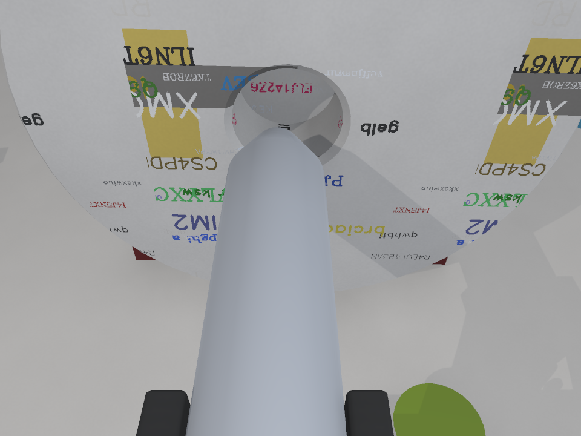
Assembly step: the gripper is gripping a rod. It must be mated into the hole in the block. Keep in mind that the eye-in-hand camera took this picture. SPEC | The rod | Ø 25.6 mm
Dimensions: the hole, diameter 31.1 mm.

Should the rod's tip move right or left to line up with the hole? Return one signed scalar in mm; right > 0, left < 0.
2.7

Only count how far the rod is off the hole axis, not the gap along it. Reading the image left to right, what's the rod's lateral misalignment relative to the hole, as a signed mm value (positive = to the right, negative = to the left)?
-2.7 mm

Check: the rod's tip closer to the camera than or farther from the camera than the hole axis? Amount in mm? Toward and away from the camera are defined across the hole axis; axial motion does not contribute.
farther, 7.0 mm

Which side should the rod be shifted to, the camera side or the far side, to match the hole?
The camera side, 7.0 mm.

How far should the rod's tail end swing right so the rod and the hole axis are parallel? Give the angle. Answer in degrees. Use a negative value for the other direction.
0
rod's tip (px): (277, 145)
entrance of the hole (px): (287, 124)
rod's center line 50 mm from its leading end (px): (272, 283)
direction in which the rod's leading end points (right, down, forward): [0.00, -0.69, 0.72]
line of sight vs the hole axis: 32°

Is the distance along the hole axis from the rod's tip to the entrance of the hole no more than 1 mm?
yes
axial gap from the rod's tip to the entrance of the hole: 0.2 mm
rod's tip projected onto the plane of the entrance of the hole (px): (277, 145)
